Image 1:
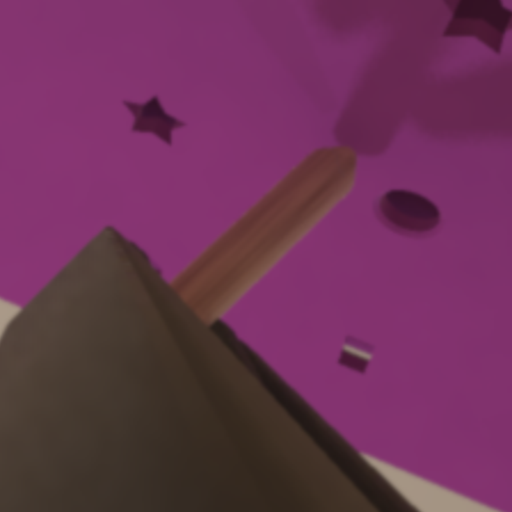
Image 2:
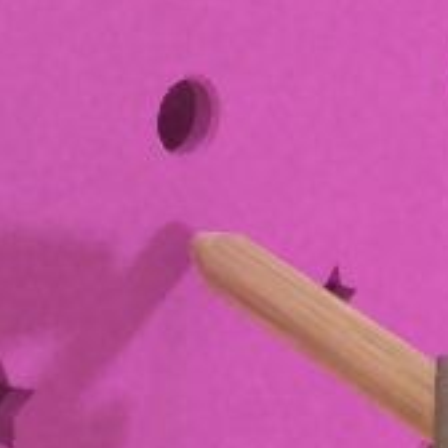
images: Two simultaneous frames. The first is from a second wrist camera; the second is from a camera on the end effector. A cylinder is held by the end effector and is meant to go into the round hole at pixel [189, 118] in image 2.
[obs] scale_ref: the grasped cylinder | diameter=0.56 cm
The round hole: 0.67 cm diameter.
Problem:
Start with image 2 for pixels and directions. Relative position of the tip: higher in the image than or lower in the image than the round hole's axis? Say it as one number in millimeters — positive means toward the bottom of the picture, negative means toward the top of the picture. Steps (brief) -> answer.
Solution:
Tip at (197,243), round hole at (189,118)
Gap along the axis ≈ 1.4 mm
Pushed straight in, it lands at (186,239)
Its miss has a component of 117.1 px toward the bottom of the picture
Scale that way ≈ 11.56 px/mm
Offset = 117.1 / 11.56 = 10.1 mm
=> 10.1
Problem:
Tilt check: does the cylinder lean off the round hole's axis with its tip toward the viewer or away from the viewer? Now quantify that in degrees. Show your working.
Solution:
If it were straight, the cylinder would be seen about 49° from end-on
It's seen about 58° from end-on
Its rear end leans 58 - 49 = 9° away from the viewer, so its tip points toward the viewer
=> Toward, 9°
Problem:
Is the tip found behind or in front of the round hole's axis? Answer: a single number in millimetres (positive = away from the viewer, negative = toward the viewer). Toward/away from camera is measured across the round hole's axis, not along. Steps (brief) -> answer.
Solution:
Image 2: tip at (197,243), round hole at (189,118)
Image 1: tip at (347,155), round hole at (407,214)
Let g be the gap along the axis, d the offset away from image 2's camera, and s the offset downward in image 2
s ≈ 10.1 mm
In image 2 it looks 3.2 mm out along the axis: 0.73 g + 0.68 d - 0.03 s = 3.2
In image 1 it looks -8.0 mm across the axis (right is positive): -0.88 d - 0.47 s = -8.0
Solving: g = 1.4 mm, d = 3.7 mm
=> 3.7
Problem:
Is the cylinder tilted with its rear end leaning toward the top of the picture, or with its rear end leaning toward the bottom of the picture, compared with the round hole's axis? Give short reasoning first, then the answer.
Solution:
Tip at (197,243)
20 mm back along its center line: (370,360)
If it were straight, that would be at (376,299)
The difference has a component of 62.3 px toward the bottom of the picture
At about 12.27 px/mm, that's 62.3 / 12.27 = 5.1 mm
Its rear end leans asin(5.1 / 20) = 15° that way, so its tip points toward the top of the picture
=> Down
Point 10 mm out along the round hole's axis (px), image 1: (376,284)
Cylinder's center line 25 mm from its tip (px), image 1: (209,285)
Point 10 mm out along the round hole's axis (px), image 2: (276,140)
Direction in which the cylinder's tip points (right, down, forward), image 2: [-0.75, -0.52, 0.42]
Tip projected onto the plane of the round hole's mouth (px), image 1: (351,146)
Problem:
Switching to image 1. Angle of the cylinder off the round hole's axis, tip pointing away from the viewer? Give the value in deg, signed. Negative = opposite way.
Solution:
9
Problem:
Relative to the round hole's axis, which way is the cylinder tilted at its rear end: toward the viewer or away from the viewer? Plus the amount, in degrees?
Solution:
Toward, 9°
